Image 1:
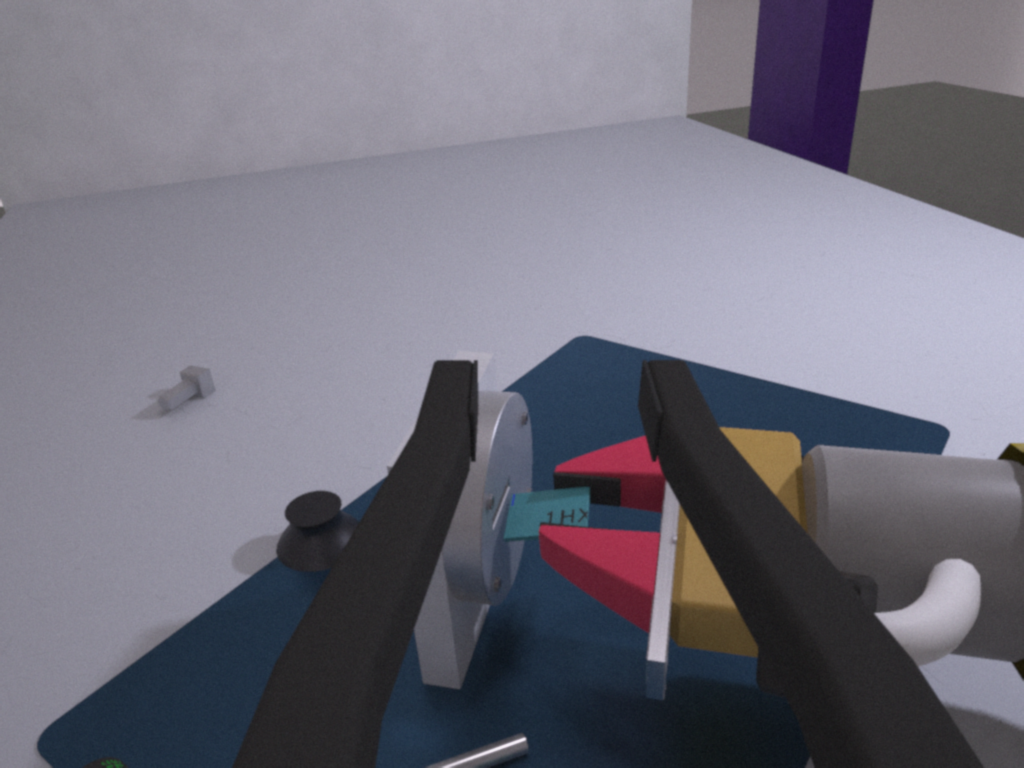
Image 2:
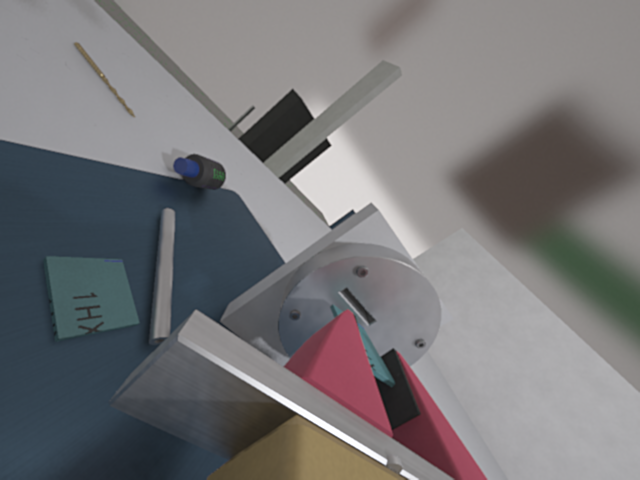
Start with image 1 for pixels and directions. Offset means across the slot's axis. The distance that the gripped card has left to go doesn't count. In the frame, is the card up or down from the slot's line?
It's down from the line in the frame.
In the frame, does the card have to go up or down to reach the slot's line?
It has to go up in the frame.
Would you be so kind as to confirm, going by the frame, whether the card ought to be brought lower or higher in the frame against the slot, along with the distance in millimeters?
Higher, 6 mm
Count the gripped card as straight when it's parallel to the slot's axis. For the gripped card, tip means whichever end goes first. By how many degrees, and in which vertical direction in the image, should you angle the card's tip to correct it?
11° up
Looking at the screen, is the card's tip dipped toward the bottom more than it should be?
Yes
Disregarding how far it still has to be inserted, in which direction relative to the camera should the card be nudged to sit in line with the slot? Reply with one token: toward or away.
toward
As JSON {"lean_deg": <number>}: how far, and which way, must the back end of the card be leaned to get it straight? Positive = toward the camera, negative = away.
{"lean_deg": -3}
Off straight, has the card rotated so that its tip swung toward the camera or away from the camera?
Away from the camera
